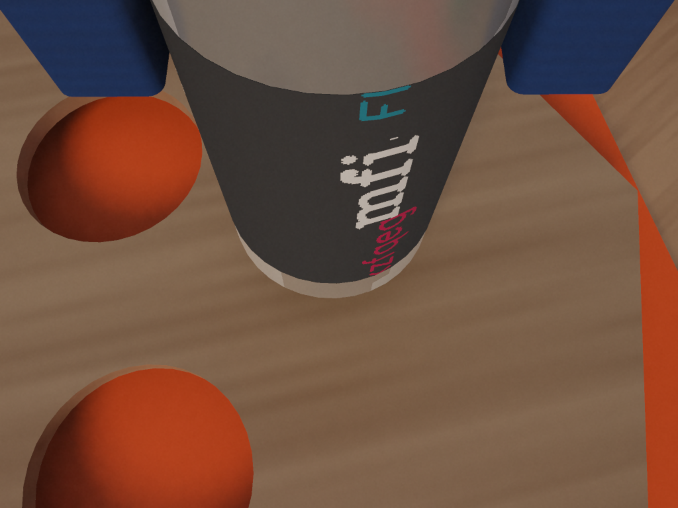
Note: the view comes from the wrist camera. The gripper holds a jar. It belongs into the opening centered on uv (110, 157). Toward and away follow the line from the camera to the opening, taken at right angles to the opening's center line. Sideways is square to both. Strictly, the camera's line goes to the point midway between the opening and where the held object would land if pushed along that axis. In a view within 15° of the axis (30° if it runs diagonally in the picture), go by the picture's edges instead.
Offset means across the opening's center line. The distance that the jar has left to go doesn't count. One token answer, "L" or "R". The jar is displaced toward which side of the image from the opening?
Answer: R

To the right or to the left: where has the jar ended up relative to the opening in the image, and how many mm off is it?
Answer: To the right, 26.4 mm

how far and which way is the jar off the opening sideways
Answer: 26.4 mm right

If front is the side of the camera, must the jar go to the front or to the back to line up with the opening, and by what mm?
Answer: To the back, 25.7 mm.

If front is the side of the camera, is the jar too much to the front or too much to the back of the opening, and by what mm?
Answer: Too much to the front, 25.7 mm.

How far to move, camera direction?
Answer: 25.7 mm away from the camera.
